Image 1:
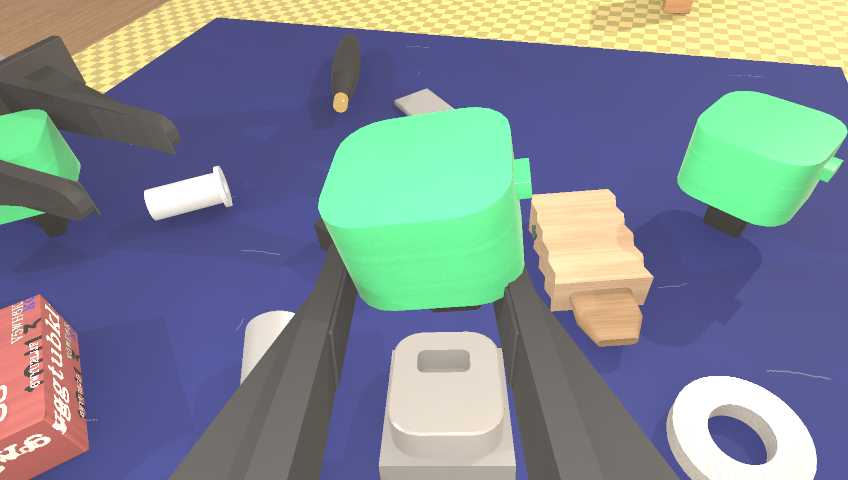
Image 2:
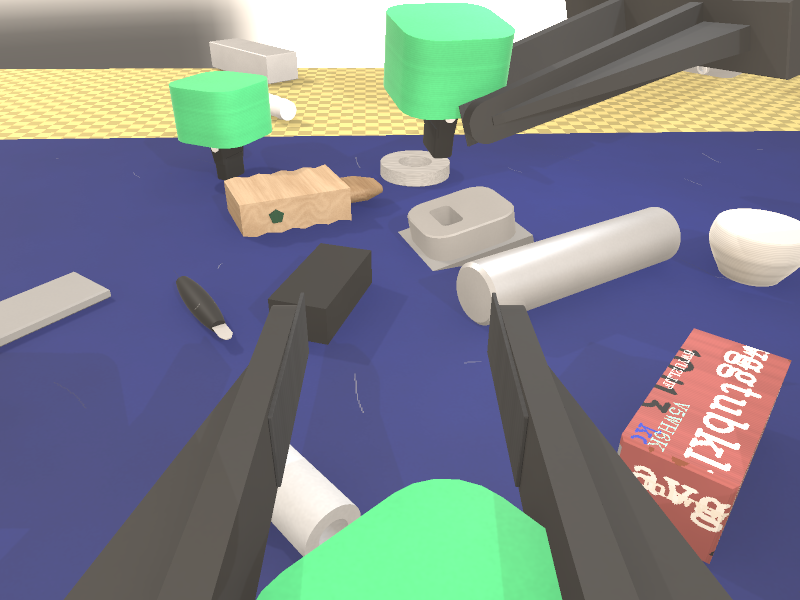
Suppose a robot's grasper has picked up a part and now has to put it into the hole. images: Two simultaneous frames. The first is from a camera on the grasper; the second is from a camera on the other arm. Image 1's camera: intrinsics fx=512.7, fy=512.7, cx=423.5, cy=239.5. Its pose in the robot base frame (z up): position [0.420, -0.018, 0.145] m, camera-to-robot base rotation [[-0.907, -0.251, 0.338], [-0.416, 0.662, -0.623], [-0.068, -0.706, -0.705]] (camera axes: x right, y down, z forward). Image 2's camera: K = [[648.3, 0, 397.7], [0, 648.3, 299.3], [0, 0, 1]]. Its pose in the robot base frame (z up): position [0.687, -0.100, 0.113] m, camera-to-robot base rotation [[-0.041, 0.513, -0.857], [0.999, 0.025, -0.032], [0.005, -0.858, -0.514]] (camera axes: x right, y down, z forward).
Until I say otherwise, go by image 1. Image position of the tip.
(456, 300)

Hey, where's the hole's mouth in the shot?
(443, 360)

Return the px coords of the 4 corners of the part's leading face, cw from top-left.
(432, 292), (481, 288), (481, 309), (430, 312)

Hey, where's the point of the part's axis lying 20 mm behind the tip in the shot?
(441, 248)

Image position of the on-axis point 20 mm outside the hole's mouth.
(440, 309)

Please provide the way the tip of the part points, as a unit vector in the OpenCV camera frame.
[0.22, 0.70, 0.68]

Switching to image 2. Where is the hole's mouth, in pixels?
(445, 215)

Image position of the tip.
(436, 149)

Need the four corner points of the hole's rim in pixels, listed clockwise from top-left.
(427, 211), (447, 204), (465, 219), (443, 227)

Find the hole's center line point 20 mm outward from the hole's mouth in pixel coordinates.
(438, 167)

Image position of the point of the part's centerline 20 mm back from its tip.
(442, 97)

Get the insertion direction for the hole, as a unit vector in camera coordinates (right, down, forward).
[0.17, 0.81, 0.56]

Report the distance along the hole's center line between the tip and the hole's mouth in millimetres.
24.8 mm

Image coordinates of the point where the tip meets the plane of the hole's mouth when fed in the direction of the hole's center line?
(445, 209)

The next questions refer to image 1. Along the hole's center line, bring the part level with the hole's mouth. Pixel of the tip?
(458, 365)

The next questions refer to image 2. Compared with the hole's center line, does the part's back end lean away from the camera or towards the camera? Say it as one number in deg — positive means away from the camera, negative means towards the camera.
-5

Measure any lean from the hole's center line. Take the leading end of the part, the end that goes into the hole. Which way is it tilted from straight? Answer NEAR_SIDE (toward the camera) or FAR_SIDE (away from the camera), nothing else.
FAR_SIDE

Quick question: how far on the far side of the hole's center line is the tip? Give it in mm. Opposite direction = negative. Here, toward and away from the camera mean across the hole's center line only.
4.7

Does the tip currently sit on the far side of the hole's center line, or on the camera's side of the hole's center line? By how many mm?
4.7 mm to the far side

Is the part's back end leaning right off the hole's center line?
Yes

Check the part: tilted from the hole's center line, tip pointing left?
Yes

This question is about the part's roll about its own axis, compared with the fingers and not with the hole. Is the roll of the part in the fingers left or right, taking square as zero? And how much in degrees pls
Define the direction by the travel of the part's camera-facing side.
5° left

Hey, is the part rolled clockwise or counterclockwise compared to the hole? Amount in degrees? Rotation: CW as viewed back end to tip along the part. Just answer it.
5° clockwise

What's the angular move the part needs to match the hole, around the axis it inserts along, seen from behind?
5 degrees counterclockwise

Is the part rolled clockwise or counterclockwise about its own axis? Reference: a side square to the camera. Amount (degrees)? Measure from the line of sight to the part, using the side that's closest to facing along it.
22° counterclockwise

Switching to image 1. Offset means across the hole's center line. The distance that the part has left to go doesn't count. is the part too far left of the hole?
no

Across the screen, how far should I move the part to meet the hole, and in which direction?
4.3 mm to the left
